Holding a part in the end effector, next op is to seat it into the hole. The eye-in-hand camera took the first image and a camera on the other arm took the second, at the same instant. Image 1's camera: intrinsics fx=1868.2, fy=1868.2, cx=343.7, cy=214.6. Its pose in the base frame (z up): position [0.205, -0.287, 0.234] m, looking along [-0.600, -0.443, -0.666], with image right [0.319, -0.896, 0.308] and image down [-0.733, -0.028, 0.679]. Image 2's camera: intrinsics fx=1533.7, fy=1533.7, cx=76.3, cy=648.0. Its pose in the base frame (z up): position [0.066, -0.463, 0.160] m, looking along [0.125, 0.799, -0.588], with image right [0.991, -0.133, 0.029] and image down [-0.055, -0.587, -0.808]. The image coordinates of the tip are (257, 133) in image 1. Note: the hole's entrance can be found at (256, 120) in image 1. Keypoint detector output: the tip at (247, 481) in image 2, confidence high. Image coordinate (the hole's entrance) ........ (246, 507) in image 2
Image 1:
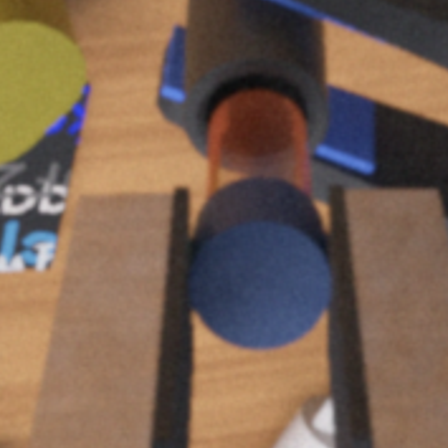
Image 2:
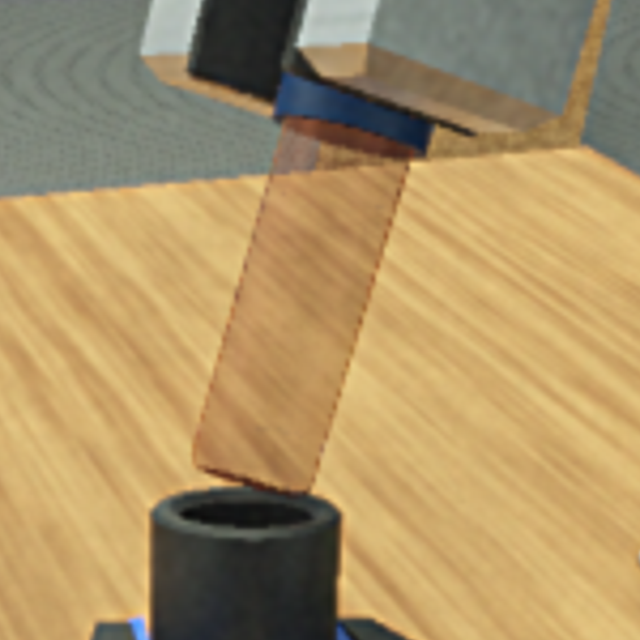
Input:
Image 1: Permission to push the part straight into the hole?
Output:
No. Swing the part's tail end 17° farther from the camera, pivoting on its tip. Then push it straight in.
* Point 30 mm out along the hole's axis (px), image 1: (258, 323)
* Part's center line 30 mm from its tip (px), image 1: (259, 254)
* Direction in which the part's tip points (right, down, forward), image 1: [-0.05, -0.39, 0.92]
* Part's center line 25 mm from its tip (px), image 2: (342, 157)
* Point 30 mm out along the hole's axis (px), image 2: (257, 100)
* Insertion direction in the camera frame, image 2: [0.01, 0.94, 0.34]
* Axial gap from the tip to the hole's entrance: 2 mm
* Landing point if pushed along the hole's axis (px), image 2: (247, 508)
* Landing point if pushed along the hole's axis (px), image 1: (257, 120)
